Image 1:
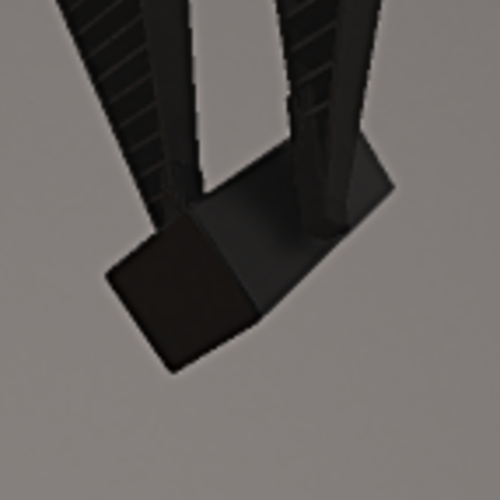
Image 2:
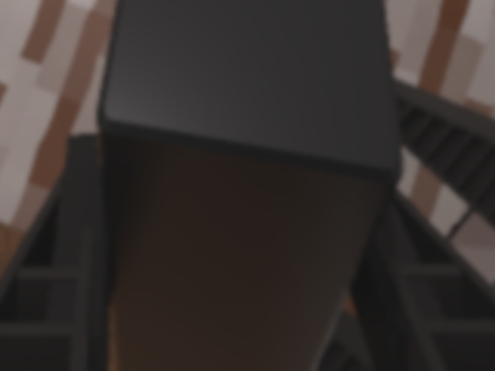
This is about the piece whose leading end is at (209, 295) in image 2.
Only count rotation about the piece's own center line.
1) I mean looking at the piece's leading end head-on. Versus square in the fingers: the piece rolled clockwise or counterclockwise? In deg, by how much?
counterclockwise, 10°
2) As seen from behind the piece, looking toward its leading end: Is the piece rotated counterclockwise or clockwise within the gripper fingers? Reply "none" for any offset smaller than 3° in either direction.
clockwise
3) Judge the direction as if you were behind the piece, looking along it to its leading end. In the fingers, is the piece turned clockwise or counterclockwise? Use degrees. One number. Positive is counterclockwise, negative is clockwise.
-10
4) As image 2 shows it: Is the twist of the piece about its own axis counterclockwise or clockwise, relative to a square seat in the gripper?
clockwise
